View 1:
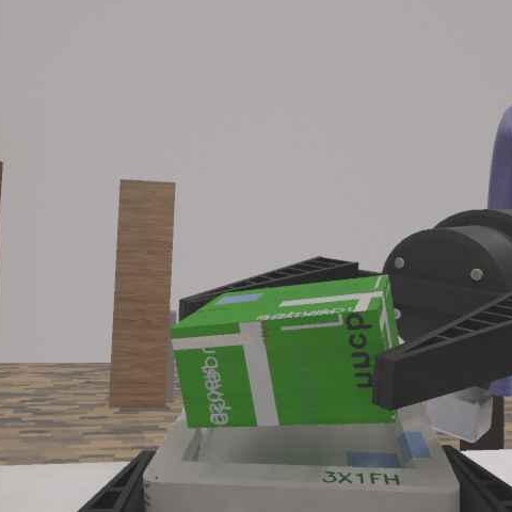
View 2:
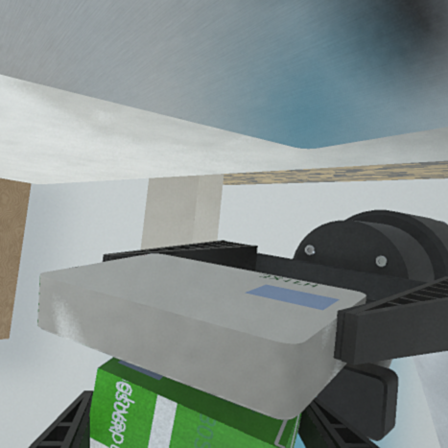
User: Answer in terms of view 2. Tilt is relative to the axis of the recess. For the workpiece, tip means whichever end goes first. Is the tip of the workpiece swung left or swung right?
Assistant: It's swung right.
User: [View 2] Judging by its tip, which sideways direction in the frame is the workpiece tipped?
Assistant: Right
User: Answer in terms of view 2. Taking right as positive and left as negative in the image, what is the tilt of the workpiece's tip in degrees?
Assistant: 7.0°
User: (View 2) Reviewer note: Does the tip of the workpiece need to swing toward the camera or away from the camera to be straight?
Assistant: The tip needs to swing 4.7° away from the camera.
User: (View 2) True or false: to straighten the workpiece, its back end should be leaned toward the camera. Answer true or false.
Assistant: true
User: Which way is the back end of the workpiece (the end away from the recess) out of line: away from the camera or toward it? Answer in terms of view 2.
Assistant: Away from the camera
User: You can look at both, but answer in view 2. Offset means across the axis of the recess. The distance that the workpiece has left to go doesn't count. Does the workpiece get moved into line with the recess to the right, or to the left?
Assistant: left
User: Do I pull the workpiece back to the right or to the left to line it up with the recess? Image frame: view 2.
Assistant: left
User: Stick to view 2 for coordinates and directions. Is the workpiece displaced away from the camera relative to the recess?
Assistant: Yes
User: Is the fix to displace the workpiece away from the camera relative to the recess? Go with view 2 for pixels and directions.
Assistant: No
